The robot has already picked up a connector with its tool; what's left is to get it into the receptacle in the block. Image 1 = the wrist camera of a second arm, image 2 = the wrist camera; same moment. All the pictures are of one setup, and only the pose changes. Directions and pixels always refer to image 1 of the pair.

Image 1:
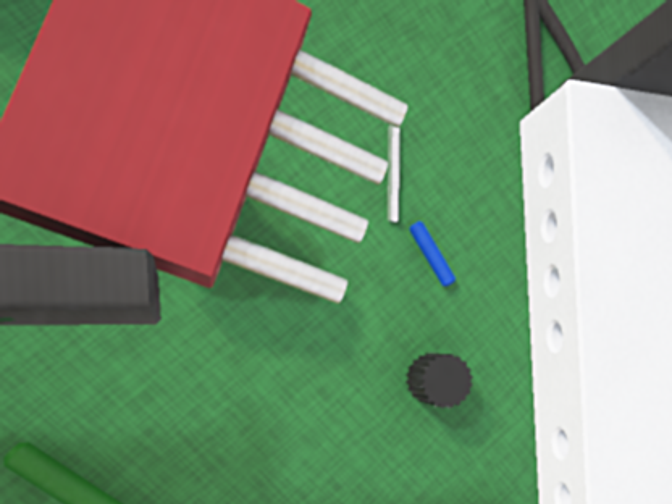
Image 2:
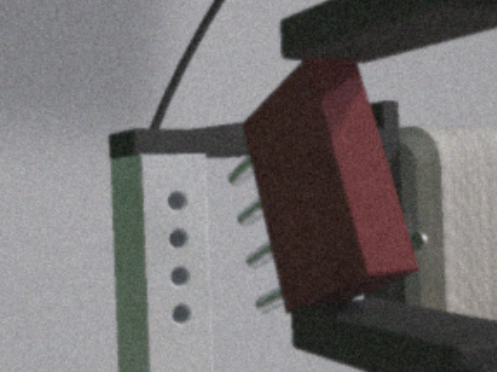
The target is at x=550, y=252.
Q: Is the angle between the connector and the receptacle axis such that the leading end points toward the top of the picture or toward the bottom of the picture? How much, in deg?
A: 21° down
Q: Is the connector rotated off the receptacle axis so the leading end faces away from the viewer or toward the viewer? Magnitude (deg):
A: 5° toward
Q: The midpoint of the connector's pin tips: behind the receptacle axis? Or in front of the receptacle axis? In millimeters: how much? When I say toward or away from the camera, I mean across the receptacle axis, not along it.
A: 1.3 mm in front
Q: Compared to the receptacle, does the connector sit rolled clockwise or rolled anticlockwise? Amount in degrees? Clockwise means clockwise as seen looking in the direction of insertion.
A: 0°

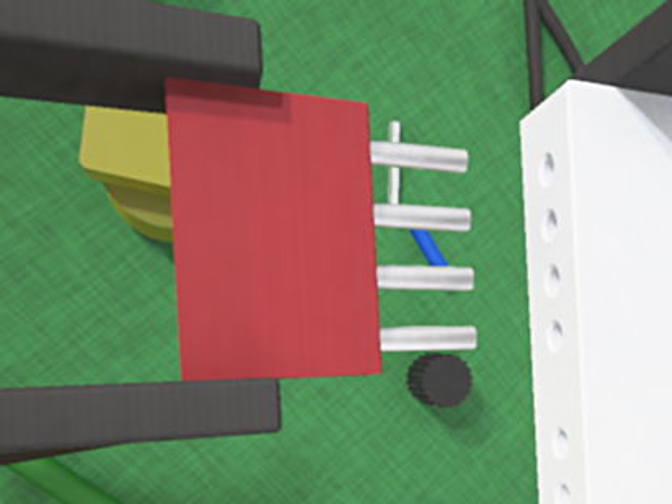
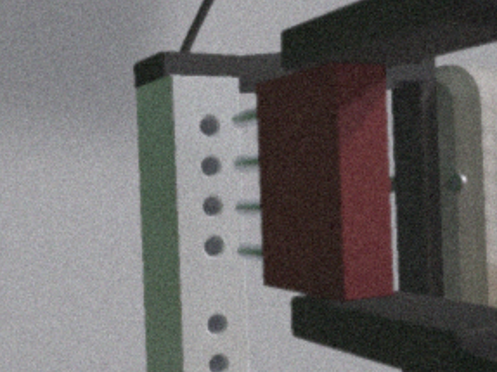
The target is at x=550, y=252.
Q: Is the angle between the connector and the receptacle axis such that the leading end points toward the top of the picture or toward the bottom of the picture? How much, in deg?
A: 0°
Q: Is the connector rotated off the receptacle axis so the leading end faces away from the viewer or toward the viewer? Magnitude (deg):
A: 0°
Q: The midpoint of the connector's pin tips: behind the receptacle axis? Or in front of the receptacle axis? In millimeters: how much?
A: 0.0 mm
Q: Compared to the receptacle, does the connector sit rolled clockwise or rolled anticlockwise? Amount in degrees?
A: 0°

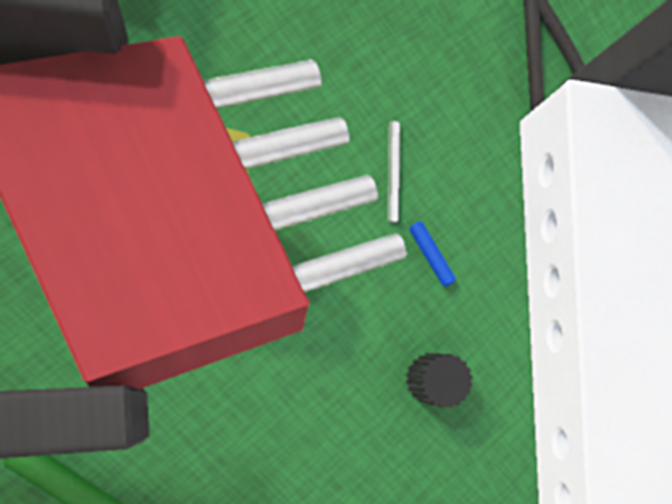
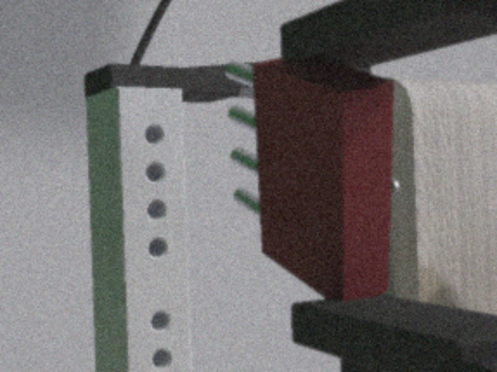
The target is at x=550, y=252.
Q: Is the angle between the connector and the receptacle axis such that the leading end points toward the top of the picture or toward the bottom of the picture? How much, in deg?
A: 19° up
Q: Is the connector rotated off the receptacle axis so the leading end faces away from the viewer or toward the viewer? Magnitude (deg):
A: 7° away
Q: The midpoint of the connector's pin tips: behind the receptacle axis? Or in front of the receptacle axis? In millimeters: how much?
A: 0.9 mm in front
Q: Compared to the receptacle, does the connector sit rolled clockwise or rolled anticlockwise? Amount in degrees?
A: 13° anticlockwise

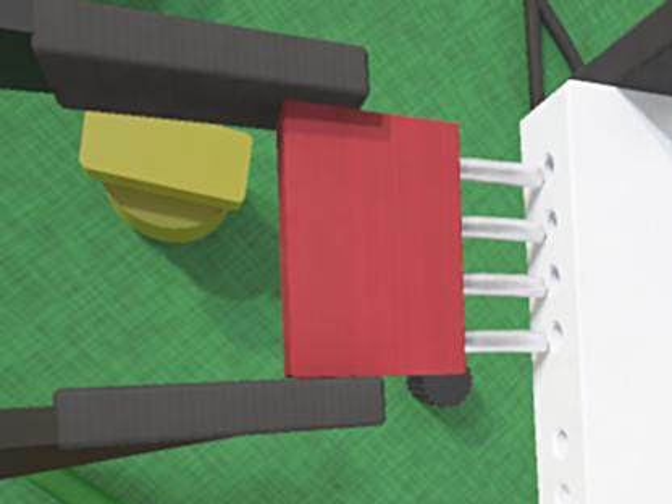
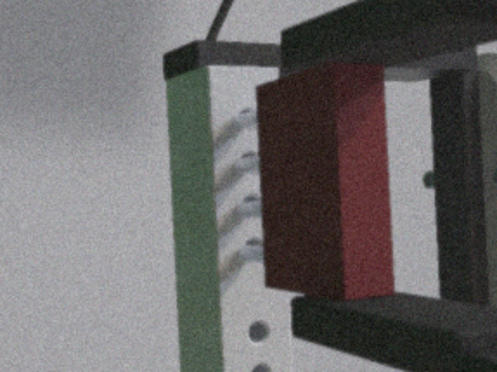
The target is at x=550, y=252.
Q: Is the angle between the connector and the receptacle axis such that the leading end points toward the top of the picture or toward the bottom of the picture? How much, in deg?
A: 1° down
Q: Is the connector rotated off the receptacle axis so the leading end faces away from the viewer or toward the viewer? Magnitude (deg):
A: 1° toward
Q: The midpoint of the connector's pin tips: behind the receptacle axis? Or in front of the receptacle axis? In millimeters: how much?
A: 1.8 mm behind
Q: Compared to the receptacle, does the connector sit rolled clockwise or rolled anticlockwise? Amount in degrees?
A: 1° clockwise

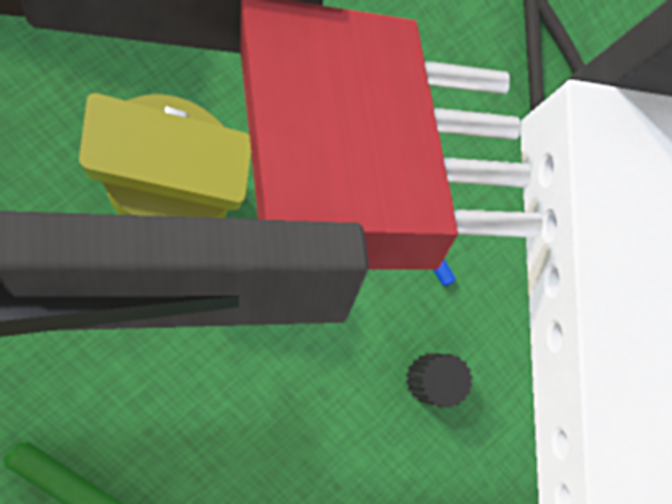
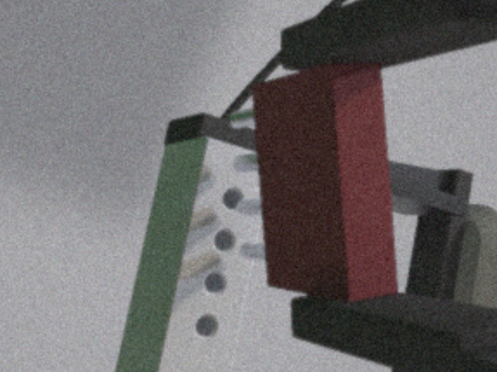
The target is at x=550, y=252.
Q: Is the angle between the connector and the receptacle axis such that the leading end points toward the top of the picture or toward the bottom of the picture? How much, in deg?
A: 1° up
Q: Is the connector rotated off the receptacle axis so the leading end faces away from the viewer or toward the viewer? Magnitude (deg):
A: 0°
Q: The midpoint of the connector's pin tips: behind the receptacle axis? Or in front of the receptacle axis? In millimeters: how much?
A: 4.5 mm behind
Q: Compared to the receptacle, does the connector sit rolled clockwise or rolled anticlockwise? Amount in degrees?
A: 19° anticlockwise
